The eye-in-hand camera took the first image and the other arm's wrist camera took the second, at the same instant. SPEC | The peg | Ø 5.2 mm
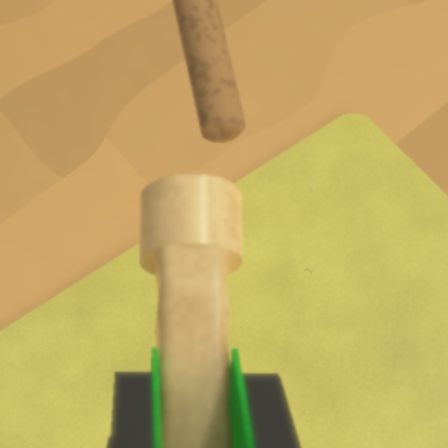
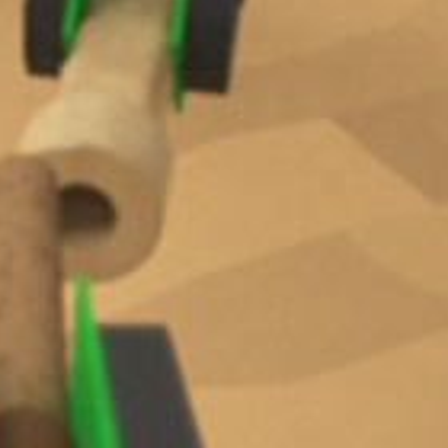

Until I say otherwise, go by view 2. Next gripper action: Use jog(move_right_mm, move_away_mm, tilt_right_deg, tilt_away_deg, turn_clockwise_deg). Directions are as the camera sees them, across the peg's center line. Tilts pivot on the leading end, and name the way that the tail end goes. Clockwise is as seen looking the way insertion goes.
jog(-4.1, -5.5, -10, -1, 0)
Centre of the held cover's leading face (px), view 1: x=190, y=194
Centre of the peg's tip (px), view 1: x=224, y=134
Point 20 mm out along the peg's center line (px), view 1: x=261, y=296
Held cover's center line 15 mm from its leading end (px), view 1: x=191, y=314
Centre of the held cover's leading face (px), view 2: x=80, y=216
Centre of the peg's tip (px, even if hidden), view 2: x=20, y=181
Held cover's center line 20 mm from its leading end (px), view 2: x=116, y=100
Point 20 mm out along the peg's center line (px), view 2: x=18, y=62
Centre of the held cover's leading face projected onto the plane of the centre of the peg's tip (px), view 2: x=82, y=246
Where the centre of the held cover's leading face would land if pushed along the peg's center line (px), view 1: x=183, y=160
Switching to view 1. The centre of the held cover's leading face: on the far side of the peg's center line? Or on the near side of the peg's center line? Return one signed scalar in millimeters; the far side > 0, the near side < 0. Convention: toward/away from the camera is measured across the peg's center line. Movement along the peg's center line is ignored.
+4.3
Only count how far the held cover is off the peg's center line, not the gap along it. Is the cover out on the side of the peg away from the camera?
Yes
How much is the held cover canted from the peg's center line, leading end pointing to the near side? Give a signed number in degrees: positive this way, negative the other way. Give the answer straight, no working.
-1.8
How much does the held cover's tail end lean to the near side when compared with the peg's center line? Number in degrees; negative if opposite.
+1.8
